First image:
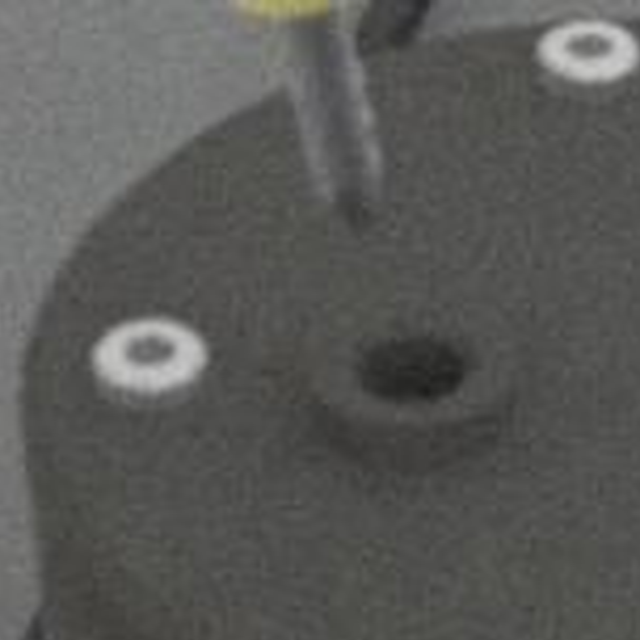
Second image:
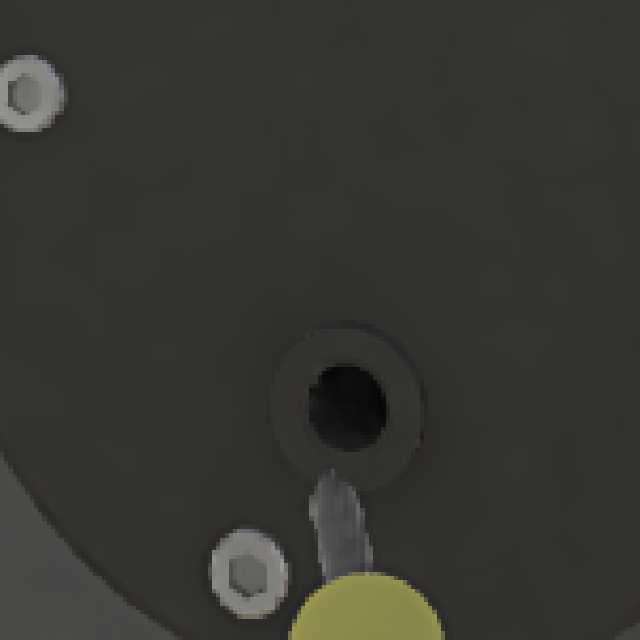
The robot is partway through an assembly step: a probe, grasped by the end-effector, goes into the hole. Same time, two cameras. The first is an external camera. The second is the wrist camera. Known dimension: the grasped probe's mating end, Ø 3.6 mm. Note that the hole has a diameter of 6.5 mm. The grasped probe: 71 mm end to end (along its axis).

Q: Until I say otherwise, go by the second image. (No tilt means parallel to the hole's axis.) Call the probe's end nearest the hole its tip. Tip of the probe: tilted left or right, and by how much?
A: Left by 15°
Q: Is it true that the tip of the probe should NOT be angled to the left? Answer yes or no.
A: yes
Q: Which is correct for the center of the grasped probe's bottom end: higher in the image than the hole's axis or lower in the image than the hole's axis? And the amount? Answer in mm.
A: lower, 2.6 mm
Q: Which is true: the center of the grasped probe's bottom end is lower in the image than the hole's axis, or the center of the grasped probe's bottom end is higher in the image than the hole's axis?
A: lower
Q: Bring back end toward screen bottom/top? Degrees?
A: Toward screen top, 13°
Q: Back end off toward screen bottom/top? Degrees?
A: Toward screen bottom, 13°
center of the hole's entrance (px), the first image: (411, 360)
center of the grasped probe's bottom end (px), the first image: (363, 240)
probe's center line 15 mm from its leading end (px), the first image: (321, 63)
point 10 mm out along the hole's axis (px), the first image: (407, 210)
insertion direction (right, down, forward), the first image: [0.00, 0.70, 0.72]
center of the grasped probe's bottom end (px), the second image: (327, 470)
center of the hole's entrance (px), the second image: (345, 409)
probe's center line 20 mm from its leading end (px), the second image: (357, 611)
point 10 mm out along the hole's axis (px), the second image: (324, 436)
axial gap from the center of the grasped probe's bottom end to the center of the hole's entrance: 8.7 mm
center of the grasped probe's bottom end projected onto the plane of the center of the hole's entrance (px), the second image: (346, 445)
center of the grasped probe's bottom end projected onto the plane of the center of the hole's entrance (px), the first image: (368, 371)
